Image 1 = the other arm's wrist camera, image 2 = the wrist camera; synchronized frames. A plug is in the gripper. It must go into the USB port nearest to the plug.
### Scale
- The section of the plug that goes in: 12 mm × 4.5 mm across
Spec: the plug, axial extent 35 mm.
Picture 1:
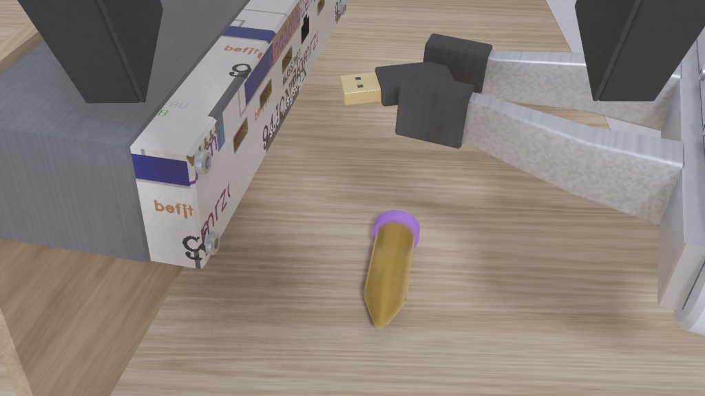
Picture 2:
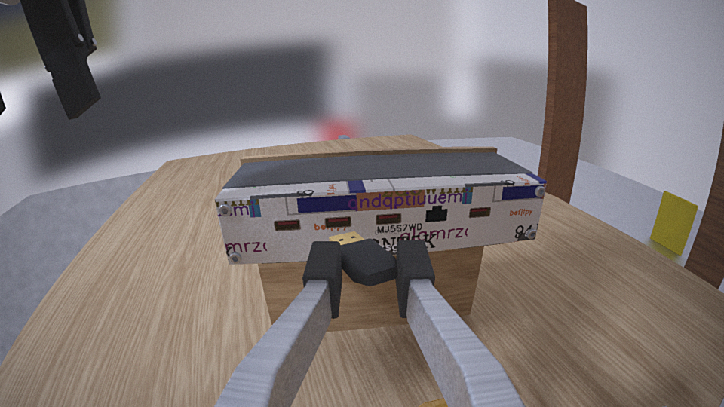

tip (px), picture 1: [341, 90]
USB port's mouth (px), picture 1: [265, 94]
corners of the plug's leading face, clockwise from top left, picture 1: [339, 75], [343, 93], [344, 105], [340, 87]
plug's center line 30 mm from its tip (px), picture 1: [433, 80]
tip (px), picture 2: [342, 238]
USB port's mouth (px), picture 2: [338, 222]
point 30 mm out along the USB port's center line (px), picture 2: [341, 253]
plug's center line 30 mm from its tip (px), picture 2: [375, 269]
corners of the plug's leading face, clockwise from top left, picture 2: [328, 236], [354, 230], [355, 240], [329, 246]
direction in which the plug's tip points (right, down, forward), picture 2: [-0.43, -0.27, 0.86]
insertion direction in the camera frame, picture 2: [-0.11, -0.38, 0.92]
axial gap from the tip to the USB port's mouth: 25 mm
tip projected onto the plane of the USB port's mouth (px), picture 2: [339, 214]
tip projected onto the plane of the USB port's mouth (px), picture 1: [265, 80]
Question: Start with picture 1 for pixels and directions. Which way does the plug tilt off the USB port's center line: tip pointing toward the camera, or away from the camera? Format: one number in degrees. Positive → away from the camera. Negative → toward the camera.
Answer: -15
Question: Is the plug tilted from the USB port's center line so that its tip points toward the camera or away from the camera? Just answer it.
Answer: toward
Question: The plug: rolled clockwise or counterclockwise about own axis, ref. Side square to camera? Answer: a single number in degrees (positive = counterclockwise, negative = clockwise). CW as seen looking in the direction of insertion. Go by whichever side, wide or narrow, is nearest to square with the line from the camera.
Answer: +29
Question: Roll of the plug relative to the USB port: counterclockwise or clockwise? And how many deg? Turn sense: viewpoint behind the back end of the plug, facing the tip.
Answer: 0 degrees
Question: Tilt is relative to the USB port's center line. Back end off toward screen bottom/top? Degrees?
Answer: Toward screen top, 13°
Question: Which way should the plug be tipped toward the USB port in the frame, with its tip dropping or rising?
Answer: rising
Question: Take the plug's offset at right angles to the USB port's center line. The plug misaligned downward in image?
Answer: No
